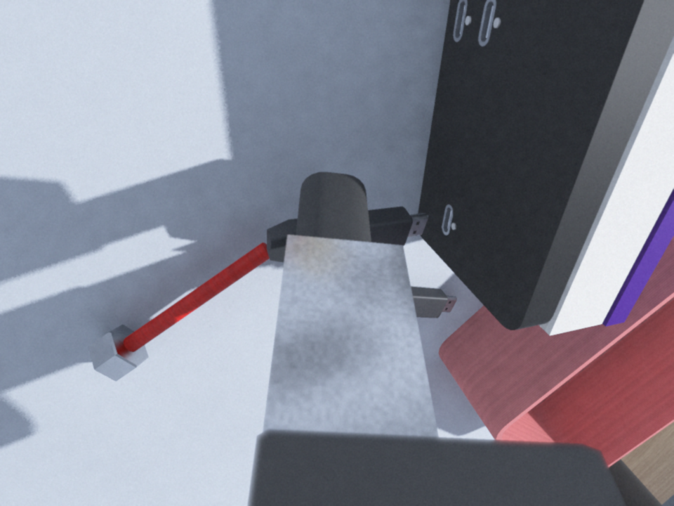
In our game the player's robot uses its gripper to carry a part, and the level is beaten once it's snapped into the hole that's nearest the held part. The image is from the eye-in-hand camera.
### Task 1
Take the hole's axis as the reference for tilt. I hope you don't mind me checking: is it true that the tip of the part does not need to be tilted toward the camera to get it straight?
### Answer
No
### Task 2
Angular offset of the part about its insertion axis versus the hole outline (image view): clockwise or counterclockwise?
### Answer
clockwise
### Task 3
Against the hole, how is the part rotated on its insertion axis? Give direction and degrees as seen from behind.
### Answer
Clockwise 13°
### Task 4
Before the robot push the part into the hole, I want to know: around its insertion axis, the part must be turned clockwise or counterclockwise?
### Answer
Counterclockwise
